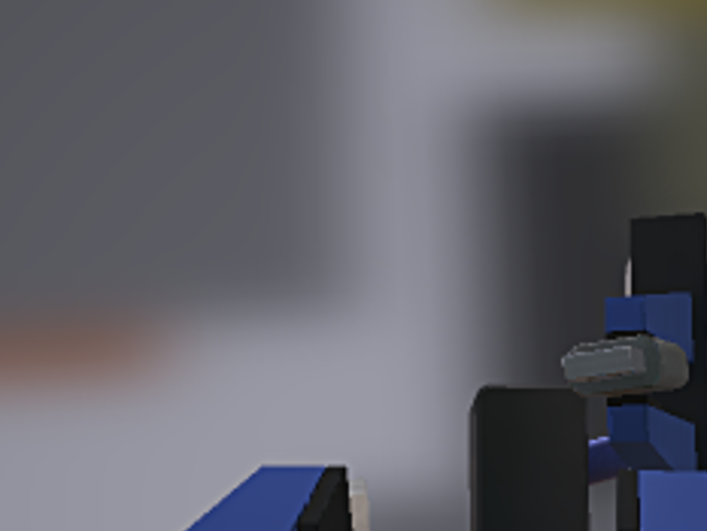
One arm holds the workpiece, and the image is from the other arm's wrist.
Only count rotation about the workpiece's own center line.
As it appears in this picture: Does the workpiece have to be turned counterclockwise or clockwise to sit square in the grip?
Clockwise
